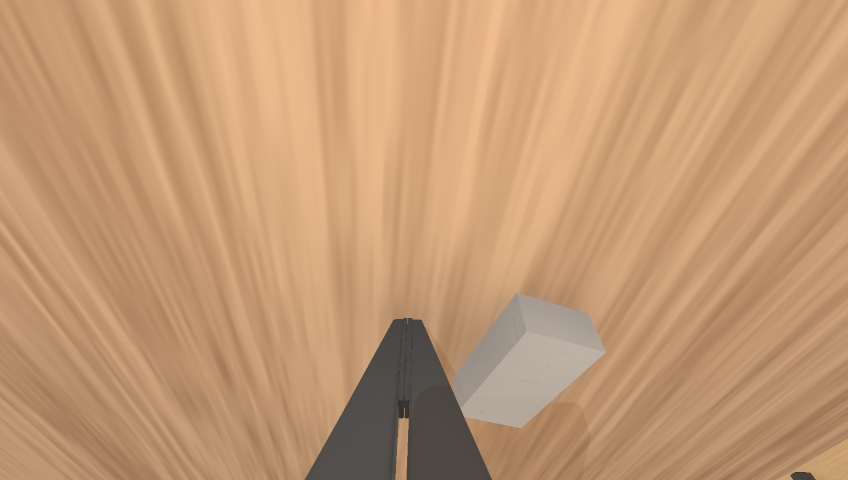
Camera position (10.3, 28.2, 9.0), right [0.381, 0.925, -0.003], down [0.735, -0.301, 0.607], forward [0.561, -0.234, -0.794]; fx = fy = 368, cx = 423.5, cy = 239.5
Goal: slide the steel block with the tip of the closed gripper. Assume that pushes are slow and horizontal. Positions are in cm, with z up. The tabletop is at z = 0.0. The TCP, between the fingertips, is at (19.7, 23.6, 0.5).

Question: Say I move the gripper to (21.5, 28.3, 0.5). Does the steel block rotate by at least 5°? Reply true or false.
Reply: true

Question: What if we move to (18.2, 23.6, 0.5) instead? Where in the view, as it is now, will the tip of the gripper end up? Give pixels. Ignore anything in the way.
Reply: (389, 299)
